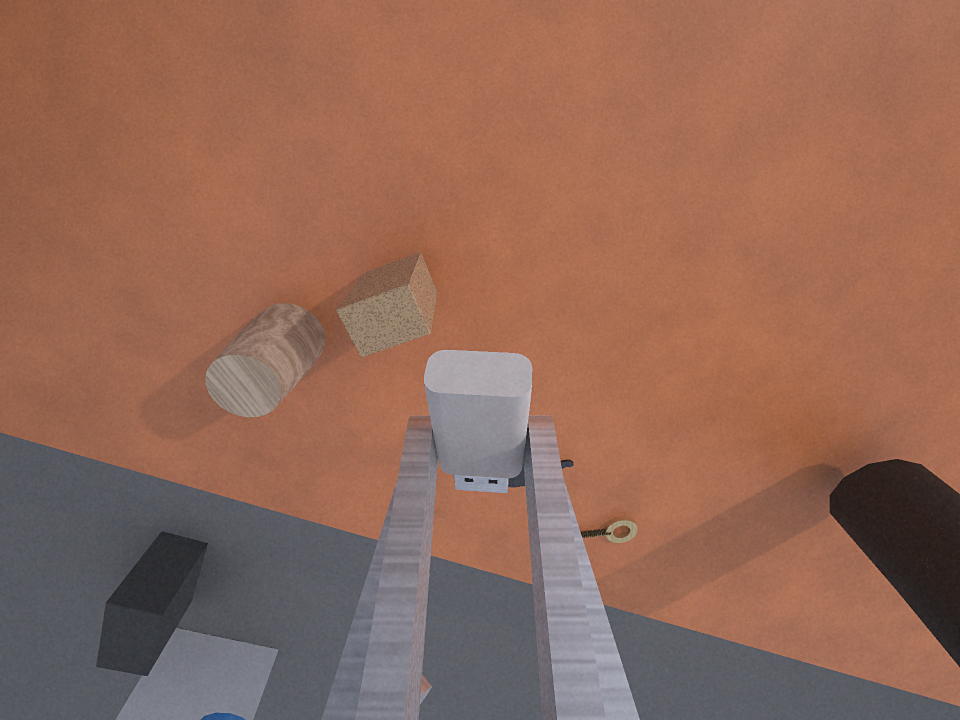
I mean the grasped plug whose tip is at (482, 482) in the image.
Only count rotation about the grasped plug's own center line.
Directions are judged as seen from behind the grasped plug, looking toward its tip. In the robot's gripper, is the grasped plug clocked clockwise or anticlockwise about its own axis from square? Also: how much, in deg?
Clockwise, 5°
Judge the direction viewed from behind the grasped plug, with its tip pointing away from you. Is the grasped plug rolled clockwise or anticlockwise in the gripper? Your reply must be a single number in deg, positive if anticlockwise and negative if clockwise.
-5
